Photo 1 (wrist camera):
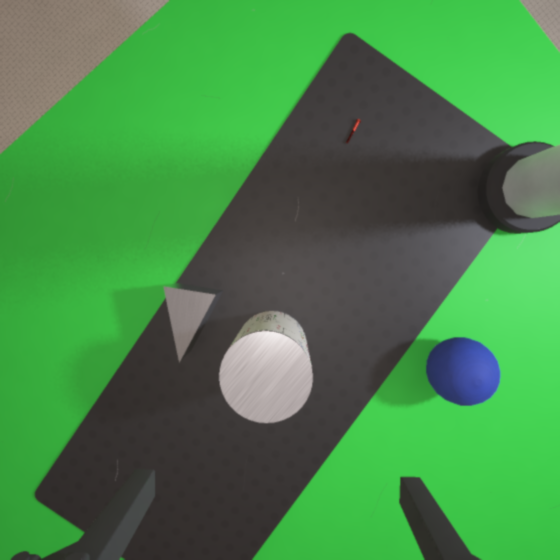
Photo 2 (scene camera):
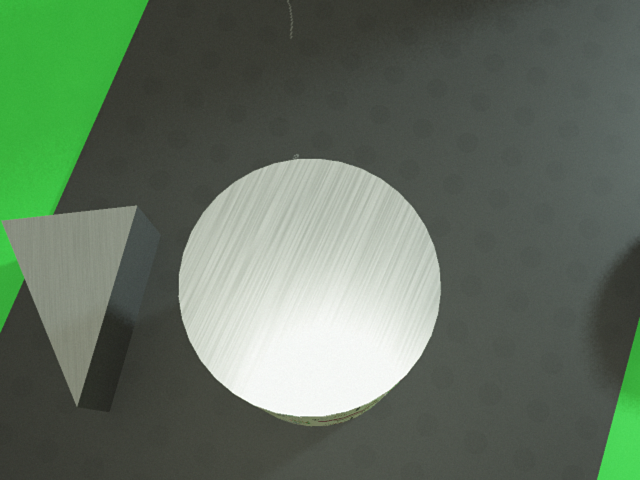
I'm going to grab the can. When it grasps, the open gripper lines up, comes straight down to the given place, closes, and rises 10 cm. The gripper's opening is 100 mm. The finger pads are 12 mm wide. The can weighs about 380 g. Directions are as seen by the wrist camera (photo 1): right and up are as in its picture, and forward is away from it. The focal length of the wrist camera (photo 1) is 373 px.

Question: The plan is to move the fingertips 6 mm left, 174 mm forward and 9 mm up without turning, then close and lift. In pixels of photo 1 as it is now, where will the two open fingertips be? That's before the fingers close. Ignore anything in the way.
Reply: (214, 364) and (328, 367)

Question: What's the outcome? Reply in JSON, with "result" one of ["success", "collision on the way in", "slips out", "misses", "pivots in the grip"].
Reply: {"result": "success"}
